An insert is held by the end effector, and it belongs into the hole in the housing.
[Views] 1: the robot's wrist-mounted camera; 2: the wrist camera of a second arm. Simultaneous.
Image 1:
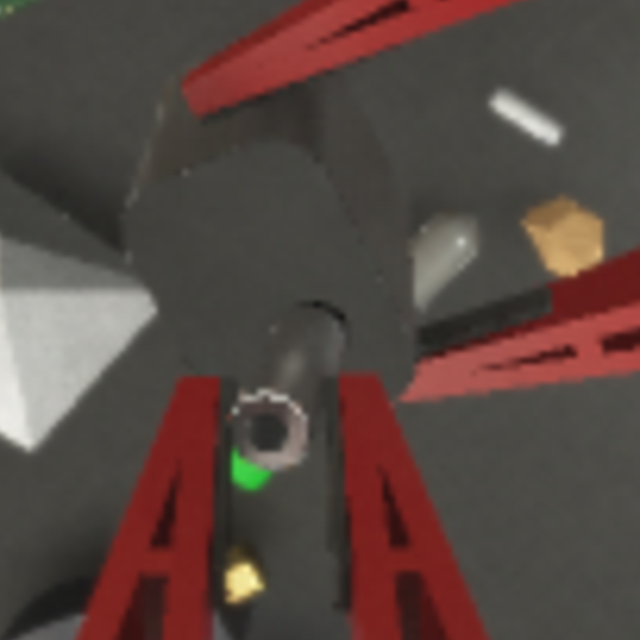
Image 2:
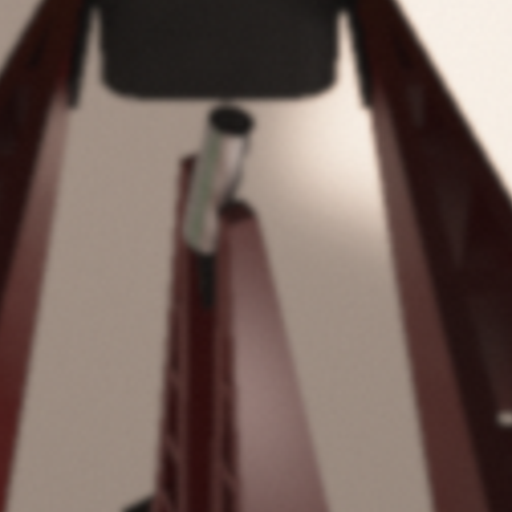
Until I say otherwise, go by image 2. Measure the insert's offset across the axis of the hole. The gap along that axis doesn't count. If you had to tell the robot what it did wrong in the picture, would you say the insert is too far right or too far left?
I'd say it's too far left.
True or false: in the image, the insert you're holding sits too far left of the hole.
True
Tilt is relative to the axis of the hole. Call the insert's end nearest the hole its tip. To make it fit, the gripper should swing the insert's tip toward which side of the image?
Left
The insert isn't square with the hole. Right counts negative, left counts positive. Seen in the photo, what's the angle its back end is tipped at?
10°
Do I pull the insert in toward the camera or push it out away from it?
Push it out away from the camera, 2 mm.
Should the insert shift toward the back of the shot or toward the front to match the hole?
Toward the back
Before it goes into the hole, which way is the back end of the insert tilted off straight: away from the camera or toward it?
The back end is tilted 3° away from the camera.
